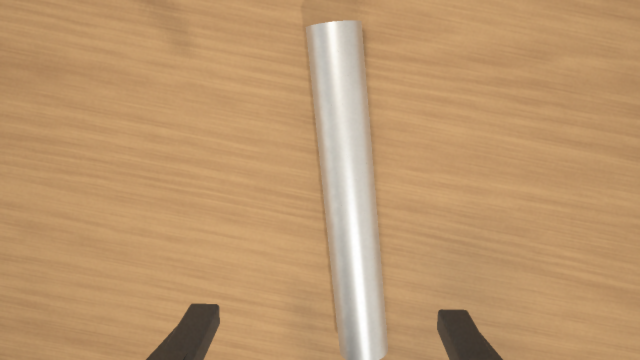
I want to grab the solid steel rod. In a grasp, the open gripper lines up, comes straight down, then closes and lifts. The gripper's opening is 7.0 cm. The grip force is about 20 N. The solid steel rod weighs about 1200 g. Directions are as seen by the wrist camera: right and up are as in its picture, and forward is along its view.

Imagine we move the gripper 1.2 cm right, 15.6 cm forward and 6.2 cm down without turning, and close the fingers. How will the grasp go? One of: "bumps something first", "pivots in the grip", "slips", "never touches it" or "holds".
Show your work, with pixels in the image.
Open fingertips: (288, 343) and (397, 346)
Their height above the table: 1.2 cm
Way in: clear.
The fingers overlap it by 1.9 cm from their tips.
Width at the pads: 3.0 cm
Once gripped, the pads press on it head-on.
Weight: about 1200 g
Center of mass: (349, 198), 9.9 cm horizontally from the middle of where it's gripped
That's more twist than the pads can resist.
Answer: pivots in the grip
